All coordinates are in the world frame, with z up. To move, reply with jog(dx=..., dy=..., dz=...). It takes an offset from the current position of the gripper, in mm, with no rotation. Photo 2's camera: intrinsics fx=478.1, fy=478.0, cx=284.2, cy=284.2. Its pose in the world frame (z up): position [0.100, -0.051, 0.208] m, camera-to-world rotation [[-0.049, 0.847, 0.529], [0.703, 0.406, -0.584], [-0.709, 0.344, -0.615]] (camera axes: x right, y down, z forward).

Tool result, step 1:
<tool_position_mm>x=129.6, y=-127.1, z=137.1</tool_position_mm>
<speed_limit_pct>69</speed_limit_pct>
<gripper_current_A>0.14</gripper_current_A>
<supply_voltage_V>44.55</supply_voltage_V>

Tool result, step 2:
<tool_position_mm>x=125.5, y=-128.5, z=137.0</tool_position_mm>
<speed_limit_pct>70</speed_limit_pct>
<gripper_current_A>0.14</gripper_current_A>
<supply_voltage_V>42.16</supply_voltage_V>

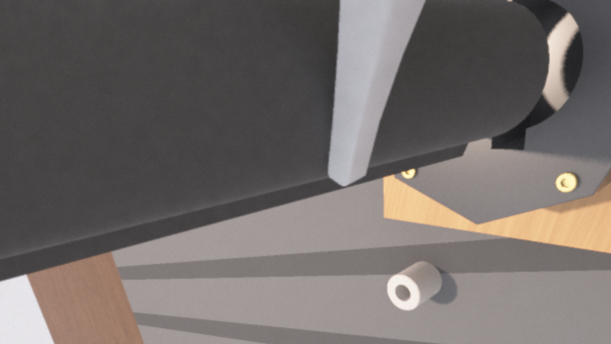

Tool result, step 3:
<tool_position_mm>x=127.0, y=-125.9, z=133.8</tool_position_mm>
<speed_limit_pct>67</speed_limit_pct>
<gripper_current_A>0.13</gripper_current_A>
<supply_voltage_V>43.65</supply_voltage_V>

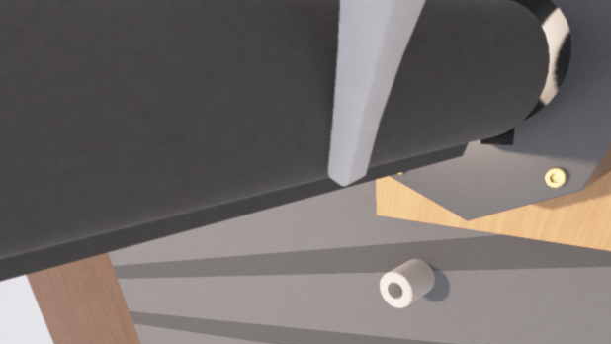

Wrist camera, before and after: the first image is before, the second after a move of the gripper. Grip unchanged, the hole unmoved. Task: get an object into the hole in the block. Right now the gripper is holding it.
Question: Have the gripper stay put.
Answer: jog(dx=0.0, dy=0.0, dz=0.0)

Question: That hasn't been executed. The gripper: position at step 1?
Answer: x=129.6, y=-127.1, z=137.1
